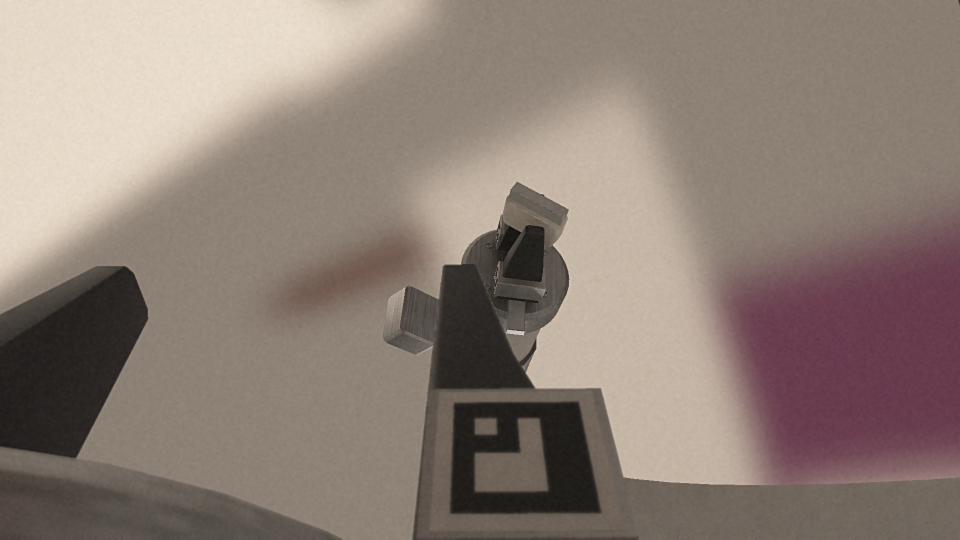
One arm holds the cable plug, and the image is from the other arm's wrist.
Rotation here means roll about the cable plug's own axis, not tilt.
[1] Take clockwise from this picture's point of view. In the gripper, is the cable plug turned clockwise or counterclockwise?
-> clockwise
